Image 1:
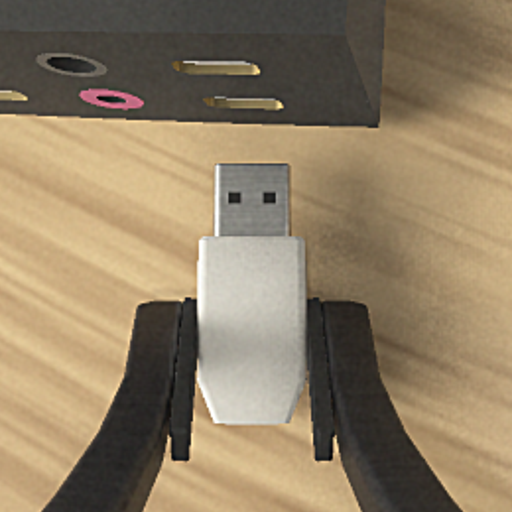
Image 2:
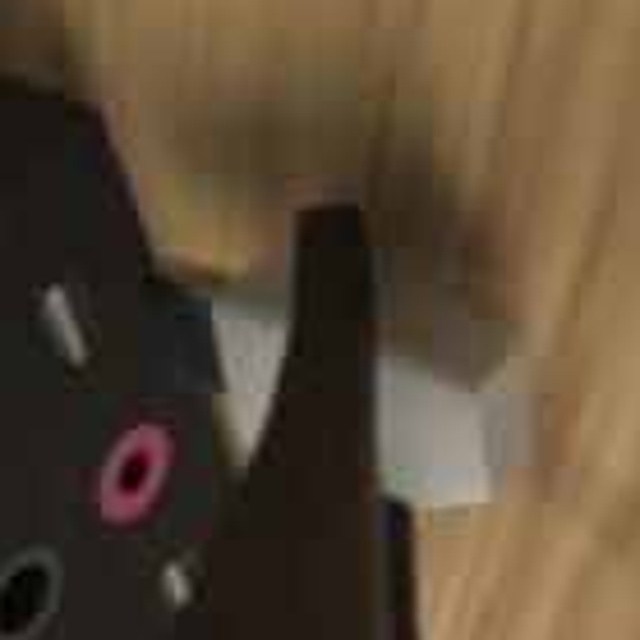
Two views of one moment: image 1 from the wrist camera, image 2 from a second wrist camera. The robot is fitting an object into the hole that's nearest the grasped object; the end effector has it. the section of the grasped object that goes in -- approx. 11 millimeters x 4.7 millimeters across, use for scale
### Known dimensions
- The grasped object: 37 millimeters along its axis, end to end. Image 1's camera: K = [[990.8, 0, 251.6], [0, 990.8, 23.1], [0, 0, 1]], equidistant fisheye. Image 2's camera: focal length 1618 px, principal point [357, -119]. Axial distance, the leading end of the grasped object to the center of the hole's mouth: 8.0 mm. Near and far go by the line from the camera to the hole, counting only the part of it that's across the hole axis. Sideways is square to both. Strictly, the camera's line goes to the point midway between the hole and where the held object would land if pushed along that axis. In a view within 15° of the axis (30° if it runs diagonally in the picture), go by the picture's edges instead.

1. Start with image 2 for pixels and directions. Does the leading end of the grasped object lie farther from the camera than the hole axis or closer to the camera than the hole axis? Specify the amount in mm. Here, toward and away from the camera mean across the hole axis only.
Farther, 1.5 mm
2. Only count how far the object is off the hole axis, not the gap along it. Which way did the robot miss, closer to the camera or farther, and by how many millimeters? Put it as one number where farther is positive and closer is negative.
+1.5 mm
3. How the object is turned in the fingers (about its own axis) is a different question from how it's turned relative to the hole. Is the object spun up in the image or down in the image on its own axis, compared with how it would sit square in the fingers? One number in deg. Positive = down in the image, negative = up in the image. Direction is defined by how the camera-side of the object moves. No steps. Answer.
0
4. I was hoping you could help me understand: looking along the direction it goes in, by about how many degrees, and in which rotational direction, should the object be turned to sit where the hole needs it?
13° counterclockwise
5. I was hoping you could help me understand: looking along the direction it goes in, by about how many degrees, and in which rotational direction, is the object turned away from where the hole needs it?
13° clockwise
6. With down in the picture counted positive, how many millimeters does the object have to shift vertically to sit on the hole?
4.6 mm
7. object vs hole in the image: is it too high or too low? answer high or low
high
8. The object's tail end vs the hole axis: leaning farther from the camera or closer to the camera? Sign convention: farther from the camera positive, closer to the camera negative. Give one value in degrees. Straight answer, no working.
-4
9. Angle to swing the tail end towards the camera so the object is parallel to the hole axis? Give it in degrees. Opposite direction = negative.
-4
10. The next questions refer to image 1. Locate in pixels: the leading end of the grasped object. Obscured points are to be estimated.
[252, 166]
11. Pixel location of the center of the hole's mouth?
[243, 103]
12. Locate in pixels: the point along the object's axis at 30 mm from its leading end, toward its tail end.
[252, 375]
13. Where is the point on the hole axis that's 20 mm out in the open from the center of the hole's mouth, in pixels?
[229, 242]
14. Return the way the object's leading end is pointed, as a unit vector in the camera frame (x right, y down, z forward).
[0.00, -0.94, 0.34]
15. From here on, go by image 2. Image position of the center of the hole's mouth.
[74, 330]
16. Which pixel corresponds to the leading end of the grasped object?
[167, 314]
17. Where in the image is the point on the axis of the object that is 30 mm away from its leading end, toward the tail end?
[434, 401]
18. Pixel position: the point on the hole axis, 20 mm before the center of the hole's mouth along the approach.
[235, 405]
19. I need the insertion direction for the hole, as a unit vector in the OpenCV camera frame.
[-0.79, -0.15, 0.59]
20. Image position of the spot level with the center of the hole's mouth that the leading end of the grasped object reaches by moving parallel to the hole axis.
[105, 288]
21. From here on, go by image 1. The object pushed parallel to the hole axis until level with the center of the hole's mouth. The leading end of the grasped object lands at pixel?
[257, 112]
